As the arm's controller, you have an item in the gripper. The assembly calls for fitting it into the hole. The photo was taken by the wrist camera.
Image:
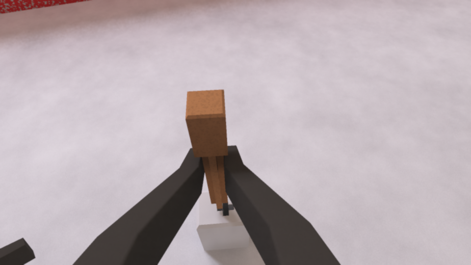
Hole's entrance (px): x=225, y=207
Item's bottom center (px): x=219, y=200
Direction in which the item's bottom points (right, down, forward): [0.02, 0.62, 0.78]
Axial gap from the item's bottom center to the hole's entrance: 7 mm
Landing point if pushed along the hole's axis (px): x=220, y=205
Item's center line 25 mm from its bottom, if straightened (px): x=216, y=183

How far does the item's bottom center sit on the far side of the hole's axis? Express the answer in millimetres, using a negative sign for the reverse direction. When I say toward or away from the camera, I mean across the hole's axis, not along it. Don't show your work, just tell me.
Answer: 2
